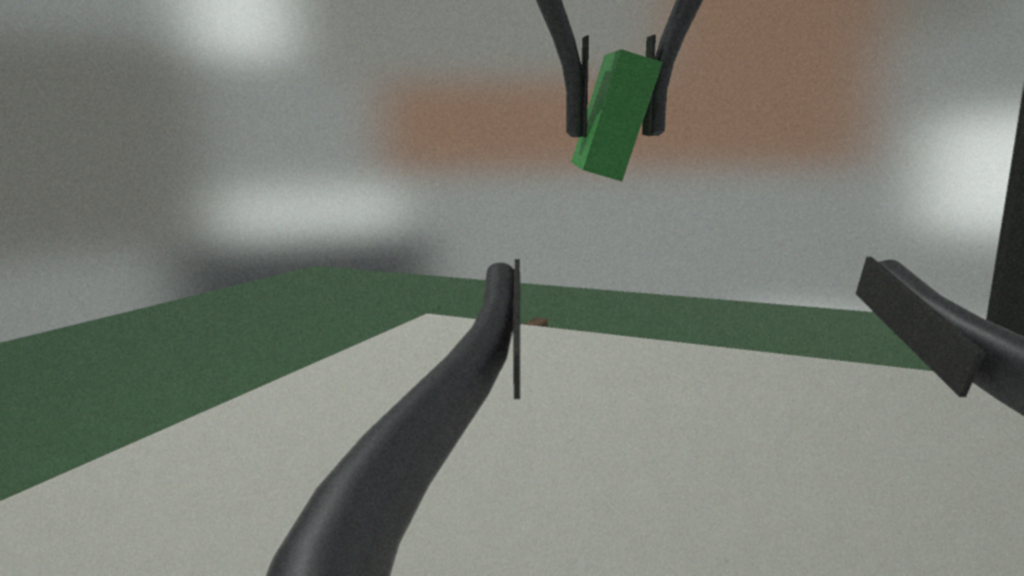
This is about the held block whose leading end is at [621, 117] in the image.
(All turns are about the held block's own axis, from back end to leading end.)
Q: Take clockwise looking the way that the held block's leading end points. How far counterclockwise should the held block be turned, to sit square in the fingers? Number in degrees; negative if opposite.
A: -17

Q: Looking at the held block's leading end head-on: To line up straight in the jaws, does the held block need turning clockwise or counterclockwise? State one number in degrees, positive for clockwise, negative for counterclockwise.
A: -17

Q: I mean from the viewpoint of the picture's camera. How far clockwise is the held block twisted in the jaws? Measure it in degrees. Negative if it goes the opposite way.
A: 17
